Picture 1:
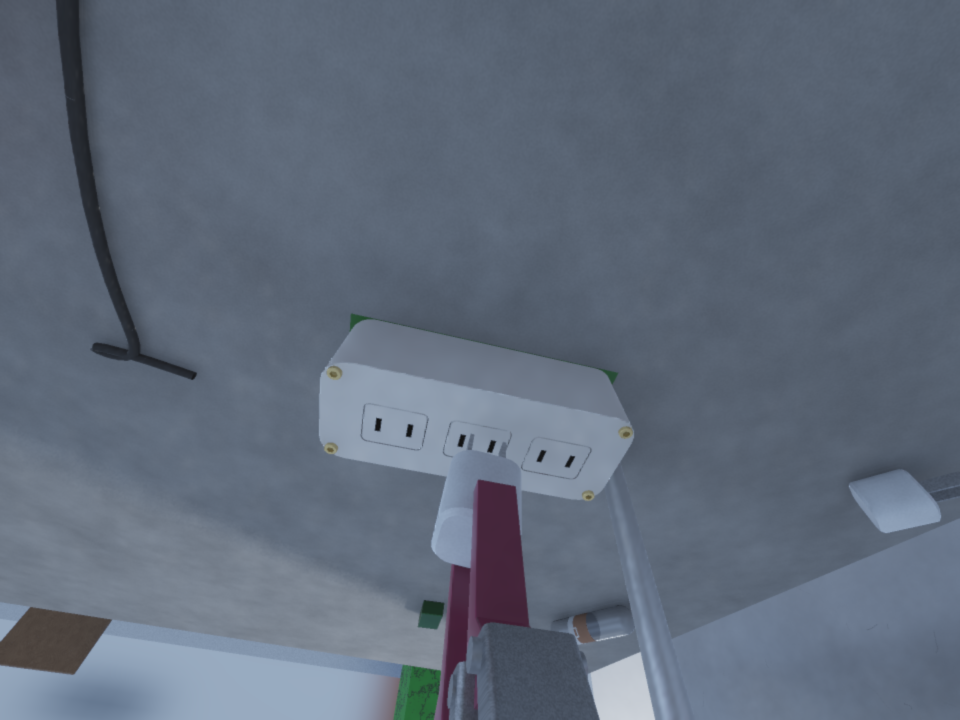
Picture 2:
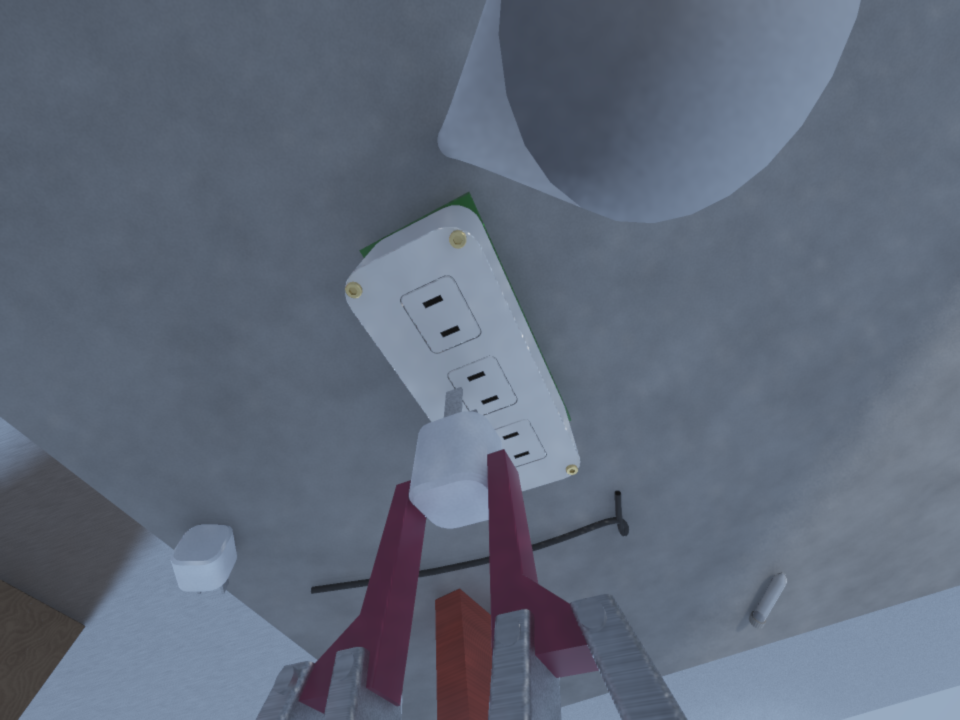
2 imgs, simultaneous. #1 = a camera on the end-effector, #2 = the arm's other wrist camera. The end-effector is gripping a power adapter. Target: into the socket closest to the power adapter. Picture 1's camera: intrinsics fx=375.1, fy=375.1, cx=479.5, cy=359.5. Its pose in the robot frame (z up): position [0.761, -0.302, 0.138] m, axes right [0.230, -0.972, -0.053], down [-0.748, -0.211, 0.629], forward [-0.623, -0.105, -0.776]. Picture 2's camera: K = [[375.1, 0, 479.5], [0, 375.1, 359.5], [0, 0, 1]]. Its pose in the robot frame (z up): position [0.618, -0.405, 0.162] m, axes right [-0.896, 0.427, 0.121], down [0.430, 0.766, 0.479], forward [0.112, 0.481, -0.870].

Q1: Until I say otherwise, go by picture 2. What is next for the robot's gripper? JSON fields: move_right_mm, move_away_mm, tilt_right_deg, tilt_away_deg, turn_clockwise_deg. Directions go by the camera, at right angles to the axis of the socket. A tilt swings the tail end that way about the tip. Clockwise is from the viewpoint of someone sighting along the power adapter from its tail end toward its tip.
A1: {"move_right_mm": 7.9, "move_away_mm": -1.3, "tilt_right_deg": -1, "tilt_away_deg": -5, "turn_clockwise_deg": 0}
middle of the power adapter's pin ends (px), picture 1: (486, 443)
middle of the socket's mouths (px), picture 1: (476, 443)
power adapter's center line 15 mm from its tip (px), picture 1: (483, 471)
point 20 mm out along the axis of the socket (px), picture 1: (475, 482)
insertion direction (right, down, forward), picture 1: [0.02, -0.52, 0.85]
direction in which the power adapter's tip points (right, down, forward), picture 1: [0.10, -0.48, 0.87]
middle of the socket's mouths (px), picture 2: (483, 388)
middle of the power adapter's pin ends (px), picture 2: (462, 401)
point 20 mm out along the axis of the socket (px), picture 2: (483, 422)
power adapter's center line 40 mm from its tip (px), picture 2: (458, 495)
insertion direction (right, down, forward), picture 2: [0.00, -0.53, 0.85]
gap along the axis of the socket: 6.8 mm
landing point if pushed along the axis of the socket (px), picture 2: (463, 390)
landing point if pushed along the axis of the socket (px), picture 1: (486, 431)
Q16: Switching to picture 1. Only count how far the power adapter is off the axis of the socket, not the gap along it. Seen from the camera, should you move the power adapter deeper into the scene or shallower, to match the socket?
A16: Deeper
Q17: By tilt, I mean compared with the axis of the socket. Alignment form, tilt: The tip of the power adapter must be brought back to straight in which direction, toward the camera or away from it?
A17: The tip must be brought back 3° toward the camera.
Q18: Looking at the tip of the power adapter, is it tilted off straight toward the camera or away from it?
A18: Away
